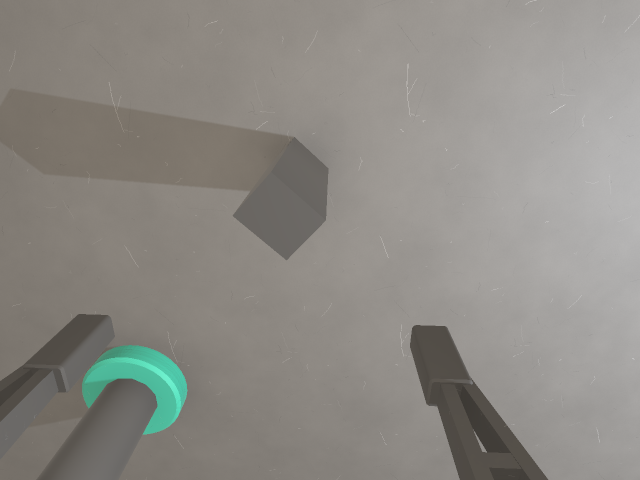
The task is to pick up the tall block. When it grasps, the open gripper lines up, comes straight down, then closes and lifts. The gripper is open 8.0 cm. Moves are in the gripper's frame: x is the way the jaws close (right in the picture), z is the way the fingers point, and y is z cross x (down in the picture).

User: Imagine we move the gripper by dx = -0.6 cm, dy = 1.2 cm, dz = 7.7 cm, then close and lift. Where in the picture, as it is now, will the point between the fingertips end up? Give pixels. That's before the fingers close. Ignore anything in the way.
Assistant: [276, 253]

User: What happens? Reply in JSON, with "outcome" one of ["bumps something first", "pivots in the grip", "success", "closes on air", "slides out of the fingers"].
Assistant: {"outcome": "closes on air"}
